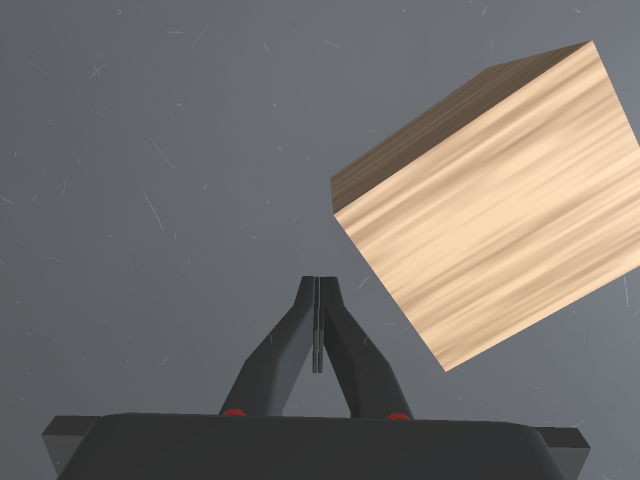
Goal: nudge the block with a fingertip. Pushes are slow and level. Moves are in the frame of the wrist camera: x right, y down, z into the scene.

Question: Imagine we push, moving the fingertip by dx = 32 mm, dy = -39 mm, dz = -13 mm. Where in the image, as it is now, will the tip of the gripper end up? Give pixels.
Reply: (407, 193)

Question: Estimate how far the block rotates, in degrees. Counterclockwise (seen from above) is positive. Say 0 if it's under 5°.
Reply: -16
